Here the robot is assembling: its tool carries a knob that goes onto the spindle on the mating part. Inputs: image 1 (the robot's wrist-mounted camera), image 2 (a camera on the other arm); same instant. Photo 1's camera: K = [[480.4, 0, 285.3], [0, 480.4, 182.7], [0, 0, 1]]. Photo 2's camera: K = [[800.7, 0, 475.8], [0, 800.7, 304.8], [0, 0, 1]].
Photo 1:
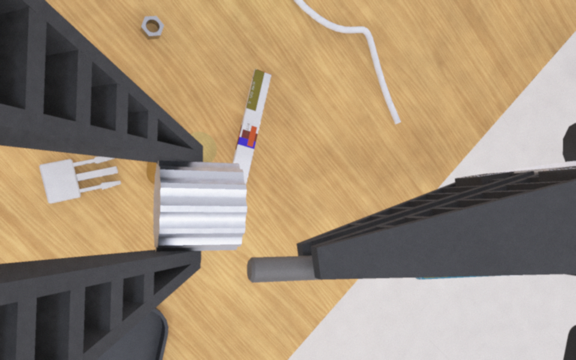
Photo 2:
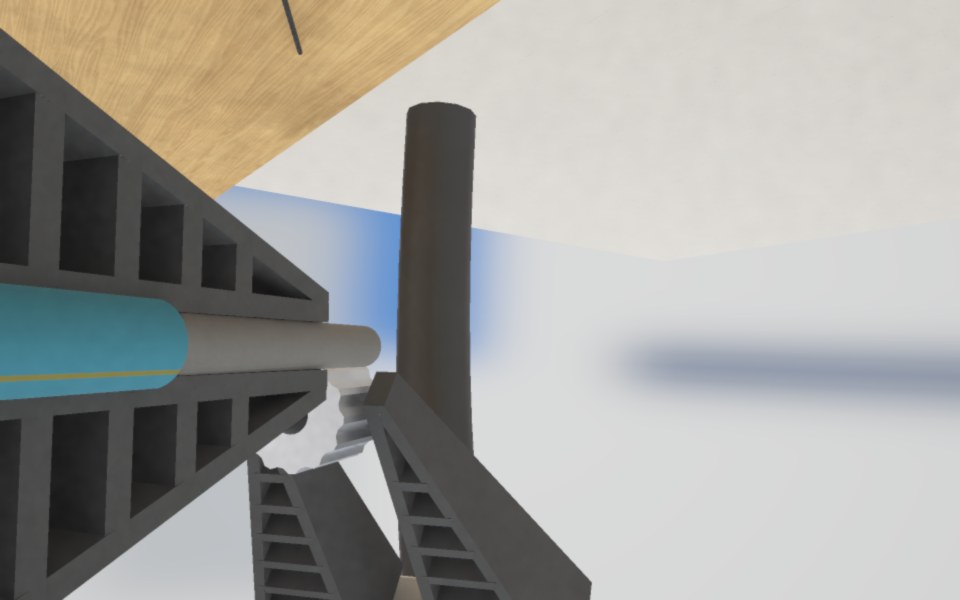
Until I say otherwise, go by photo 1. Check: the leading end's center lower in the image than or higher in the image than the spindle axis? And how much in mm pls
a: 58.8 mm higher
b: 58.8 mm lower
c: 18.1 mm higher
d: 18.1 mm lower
c

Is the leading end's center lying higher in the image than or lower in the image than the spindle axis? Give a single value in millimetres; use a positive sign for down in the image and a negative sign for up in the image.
-18.1

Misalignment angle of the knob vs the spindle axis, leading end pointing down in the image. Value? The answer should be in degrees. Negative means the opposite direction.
0

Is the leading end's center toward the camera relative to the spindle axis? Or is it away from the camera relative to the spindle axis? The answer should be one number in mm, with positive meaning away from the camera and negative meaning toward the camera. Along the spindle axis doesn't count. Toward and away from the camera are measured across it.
-15.2

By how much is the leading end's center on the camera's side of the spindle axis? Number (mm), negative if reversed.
+15.2

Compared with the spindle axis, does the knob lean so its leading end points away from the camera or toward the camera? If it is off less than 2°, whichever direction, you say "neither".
neither
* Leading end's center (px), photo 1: [236, 206]
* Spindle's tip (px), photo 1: [249, 270]
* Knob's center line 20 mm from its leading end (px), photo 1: [160, 205]
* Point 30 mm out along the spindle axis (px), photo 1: [145, 273]
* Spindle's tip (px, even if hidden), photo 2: [363, 346]
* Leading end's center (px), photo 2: [290, 414]
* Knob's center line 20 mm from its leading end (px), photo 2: [334, 408]
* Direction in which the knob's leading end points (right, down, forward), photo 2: [-0.27, -0.05, -0.96]
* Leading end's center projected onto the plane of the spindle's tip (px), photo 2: [270, 418]
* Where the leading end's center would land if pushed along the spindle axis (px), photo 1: [263, 206]
